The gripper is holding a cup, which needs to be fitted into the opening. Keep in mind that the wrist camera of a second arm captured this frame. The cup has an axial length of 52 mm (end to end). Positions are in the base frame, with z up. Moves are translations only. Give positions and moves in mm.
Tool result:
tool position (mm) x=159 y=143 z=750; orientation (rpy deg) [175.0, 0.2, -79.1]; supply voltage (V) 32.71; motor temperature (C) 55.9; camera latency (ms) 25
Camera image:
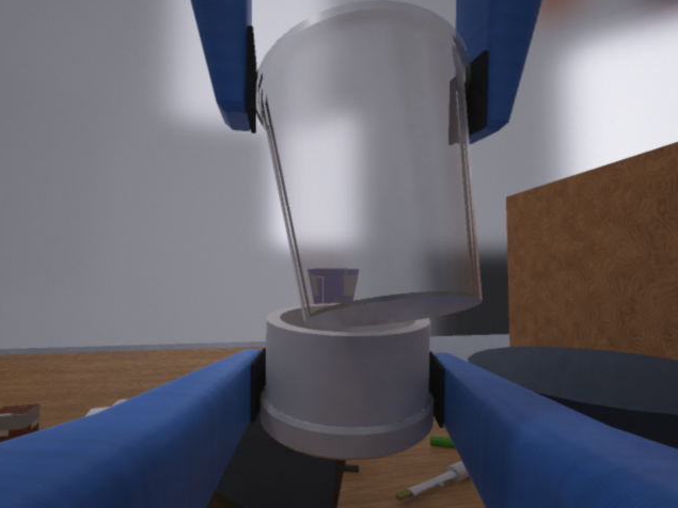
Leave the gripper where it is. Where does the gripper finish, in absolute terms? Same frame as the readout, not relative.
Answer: x=159 y=143 z=750
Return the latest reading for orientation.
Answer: [175.0, 0.2, -79.1]
